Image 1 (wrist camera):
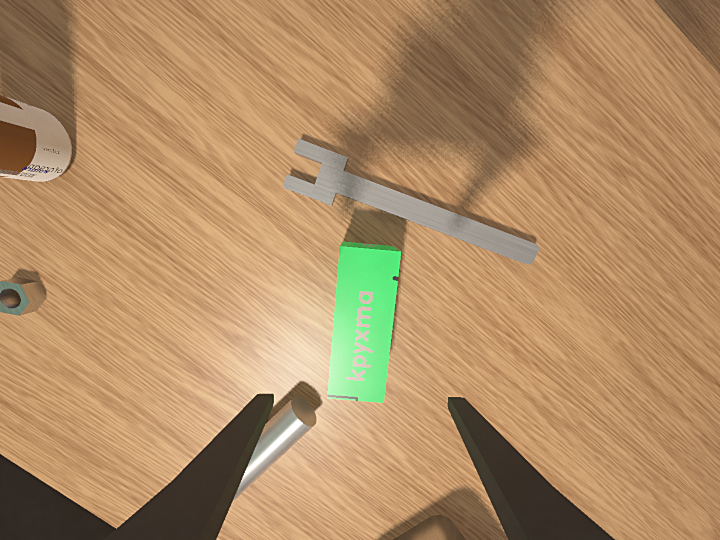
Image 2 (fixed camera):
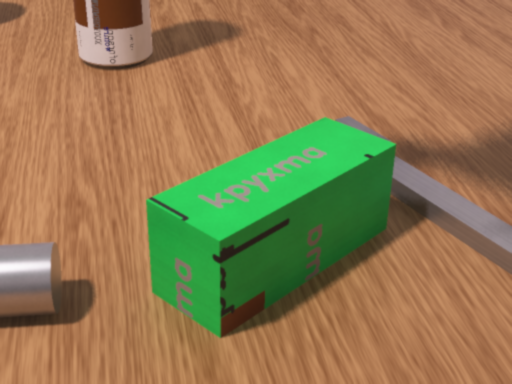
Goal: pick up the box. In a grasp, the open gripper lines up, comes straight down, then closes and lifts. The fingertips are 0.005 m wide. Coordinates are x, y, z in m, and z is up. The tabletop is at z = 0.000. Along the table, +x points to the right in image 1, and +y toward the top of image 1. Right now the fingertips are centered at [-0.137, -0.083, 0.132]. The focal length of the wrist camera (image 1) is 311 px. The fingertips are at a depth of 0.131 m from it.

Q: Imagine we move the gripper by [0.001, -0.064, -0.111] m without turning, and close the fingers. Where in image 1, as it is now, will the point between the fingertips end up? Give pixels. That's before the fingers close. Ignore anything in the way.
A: [360, 394]

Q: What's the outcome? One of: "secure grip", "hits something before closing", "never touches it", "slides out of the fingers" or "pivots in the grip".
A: never touches it
